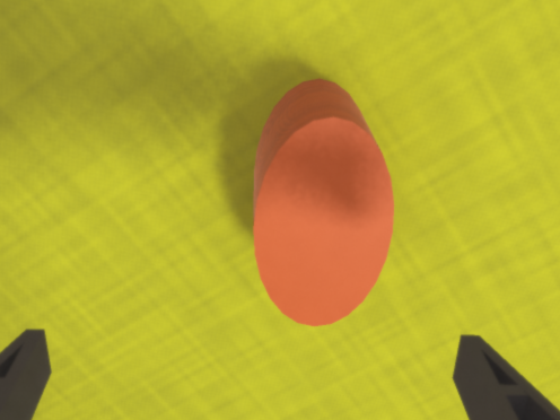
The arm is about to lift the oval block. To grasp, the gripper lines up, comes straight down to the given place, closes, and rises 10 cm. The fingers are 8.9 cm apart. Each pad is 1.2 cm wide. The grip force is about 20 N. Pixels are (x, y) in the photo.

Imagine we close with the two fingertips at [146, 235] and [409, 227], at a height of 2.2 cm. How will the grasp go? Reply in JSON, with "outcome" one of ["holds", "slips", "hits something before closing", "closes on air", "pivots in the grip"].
{"outcome": "holds"}
